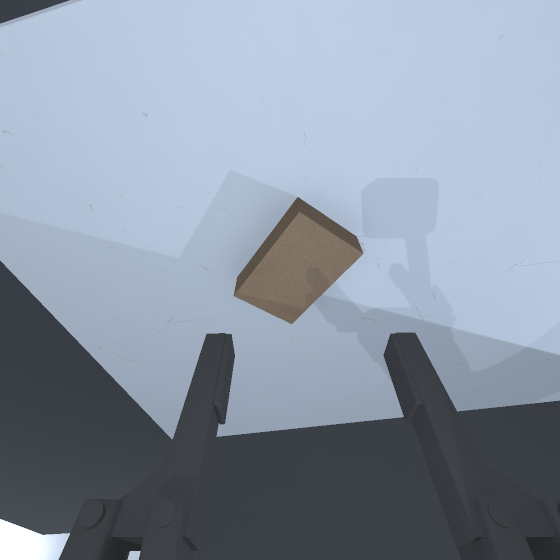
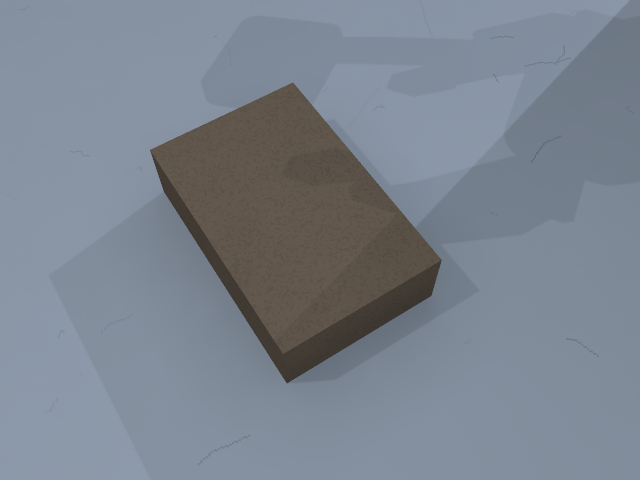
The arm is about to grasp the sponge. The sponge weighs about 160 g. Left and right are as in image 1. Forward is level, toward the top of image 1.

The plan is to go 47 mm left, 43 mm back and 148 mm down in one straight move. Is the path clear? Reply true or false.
false
